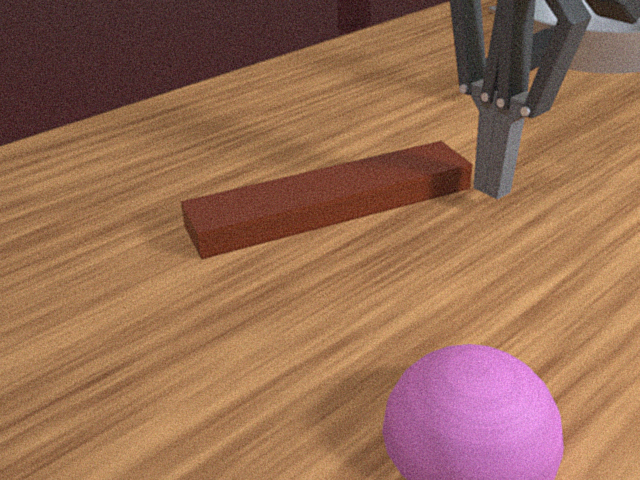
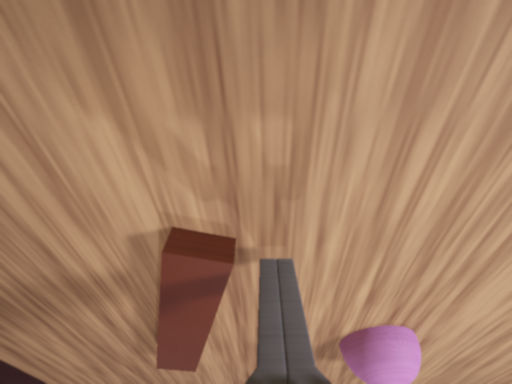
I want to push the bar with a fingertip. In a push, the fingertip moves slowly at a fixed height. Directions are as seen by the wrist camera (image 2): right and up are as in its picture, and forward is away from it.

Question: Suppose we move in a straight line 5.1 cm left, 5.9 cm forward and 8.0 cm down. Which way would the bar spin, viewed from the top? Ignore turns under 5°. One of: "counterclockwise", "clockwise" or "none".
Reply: none
